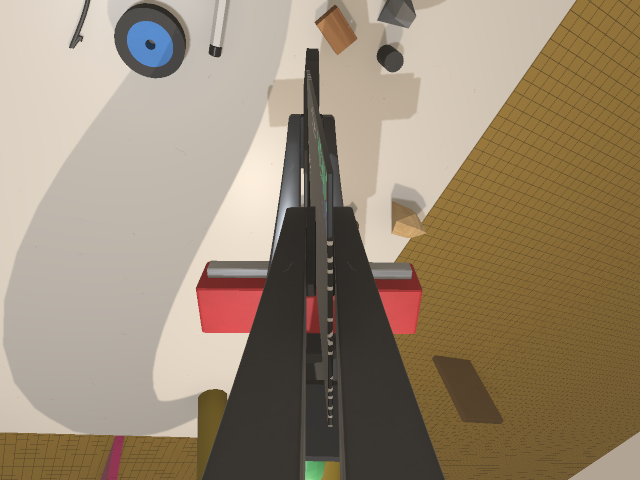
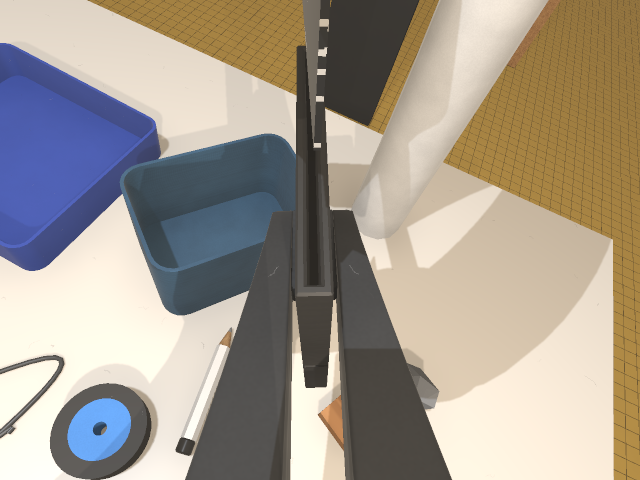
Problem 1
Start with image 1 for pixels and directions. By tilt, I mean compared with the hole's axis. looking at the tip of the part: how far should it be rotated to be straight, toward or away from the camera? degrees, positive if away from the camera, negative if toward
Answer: -7°

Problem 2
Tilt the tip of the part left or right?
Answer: Right

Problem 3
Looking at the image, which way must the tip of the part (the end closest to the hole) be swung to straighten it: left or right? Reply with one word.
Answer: right

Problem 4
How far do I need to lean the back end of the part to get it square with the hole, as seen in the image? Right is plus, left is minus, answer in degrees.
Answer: -3°

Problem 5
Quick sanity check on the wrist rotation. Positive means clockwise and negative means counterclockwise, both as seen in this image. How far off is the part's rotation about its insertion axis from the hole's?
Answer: -2°

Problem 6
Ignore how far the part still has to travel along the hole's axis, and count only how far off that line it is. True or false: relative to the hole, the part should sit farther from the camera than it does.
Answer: True

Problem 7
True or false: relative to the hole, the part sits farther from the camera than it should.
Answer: False

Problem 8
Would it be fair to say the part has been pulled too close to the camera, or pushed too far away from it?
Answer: pulled
